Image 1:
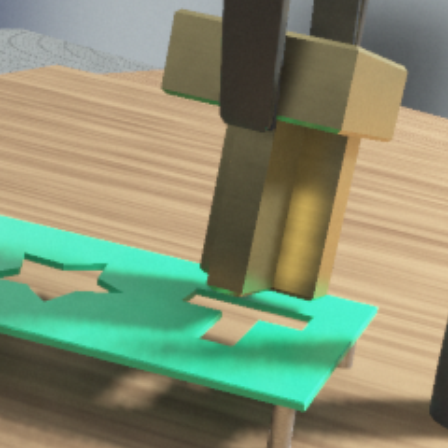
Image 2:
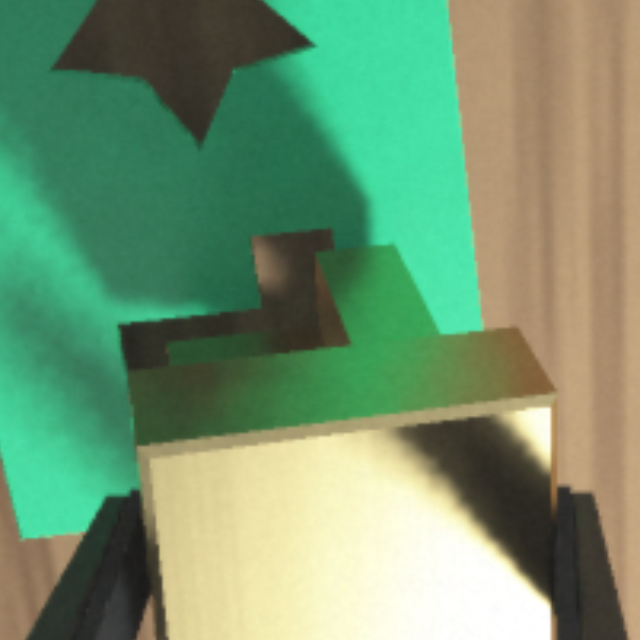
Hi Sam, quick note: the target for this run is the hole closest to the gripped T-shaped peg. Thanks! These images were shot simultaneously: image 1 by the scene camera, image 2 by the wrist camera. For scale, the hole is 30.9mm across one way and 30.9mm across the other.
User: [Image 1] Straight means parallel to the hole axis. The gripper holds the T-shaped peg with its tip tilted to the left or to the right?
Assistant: The tip is tilted to the left.

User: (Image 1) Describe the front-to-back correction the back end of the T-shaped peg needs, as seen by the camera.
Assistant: Leaning toward the camera

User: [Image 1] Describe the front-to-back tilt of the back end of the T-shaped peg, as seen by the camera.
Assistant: Leaning away from the camera

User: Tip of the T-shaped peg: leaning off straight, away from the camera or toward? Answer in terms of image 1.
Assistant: Toward

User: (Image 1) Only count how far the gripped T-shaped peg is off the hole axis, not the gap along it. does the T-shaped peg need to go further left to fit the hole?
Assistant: yes

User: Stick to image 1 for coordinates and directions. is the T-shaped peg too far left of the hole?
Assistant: no

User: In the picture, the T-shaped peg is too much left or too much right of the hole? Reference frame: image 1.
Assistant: Too much right

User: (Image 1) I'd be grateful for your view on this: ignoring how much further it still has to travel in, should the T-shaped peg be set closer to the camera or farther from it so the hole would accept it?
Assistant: closer
